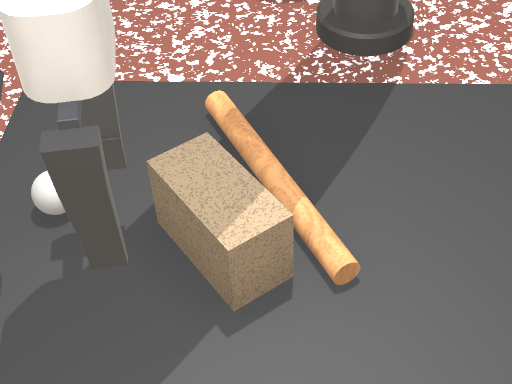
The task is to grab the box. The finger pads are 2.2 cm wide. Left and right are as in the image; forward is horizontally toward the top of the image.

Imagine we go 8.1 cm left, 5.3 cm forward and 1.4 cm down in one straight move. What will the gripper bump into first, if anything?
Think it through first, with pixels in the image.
Path of the gripper's tip: (109, 210) to (9, 172)
Height above the table: 5.3 cm to 3.9 cm
Nothing is in the way.
Answer: Nothing
